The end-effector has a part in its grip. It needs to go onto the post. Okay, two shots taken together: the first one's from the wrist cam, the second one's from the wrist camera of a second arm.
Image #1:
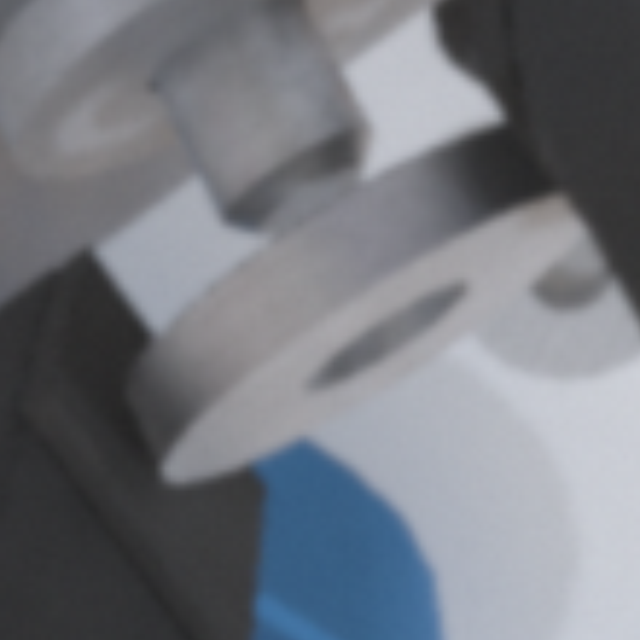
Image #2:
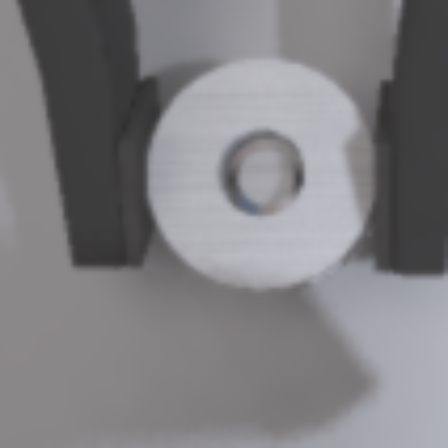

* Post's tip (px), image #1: [311, 202]
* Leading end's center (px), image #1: [346, 257]
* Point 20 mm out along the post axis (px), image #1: [493, 548]
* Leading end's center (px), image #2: [265, 175]
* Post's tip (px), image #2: [266, 177]
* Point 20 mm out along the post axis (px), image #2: [248, 165]
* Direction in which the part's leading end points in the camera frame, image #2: [0.05, 0.15, 0.99]
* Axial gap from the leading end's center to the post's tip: 3.6 mm
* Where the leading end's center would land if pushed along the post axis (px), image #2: [268, 177]
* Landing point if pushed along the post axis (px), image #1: [315, 199]
